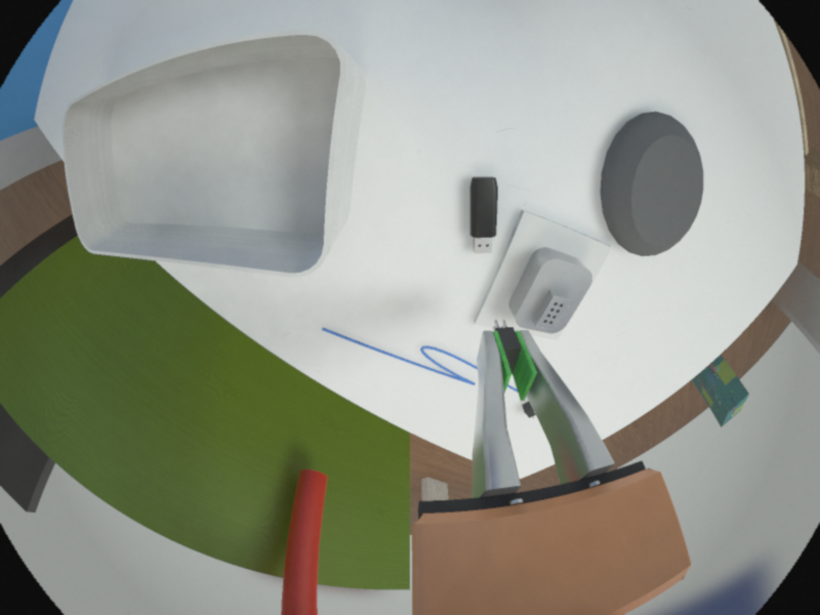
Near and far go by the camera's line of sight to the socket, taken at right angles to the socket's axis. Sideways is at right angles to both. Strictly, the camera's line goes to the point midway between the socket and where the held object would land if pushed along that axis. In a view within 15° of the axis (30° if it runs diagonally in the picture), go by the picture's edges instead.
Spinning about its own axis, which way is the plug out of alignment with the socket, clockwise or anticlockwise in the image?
It's out anticlockwise.

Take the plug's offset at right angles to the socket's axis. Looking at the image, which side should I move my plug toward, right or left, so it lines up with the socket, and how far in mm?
Right, 38.6 mm

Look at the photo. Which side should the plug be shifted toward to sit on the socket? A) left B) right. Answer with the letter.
B
